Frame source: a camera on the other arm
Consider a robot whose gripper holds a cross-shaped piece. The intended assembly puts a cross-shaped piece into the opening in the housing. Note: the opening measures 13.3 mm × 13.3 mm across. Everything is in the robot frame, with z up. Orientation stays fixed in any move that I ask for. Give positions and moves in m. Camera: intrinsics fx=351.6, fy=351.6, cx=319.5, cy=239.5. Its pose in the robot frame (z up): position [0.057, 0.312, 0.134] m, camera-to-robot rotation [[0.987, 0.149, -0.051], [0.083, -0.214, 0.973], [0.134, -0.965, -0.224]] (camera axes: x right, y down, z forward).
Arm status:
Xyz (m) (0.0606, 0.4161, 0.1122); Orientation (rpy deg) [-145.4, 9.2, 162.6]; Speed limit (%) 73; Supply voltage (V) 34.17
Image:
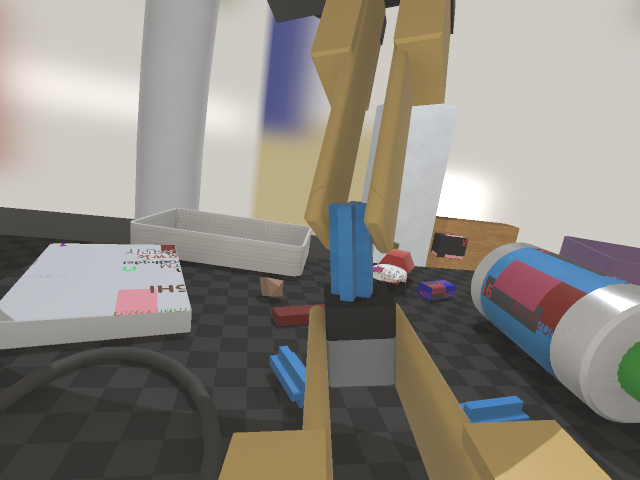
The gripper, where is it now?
(0.0606, 0.4161, 0.1122)
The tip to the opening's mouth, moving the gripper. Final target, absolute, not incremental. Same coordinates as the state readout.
(0.0622, 0.4171, 0.1123)
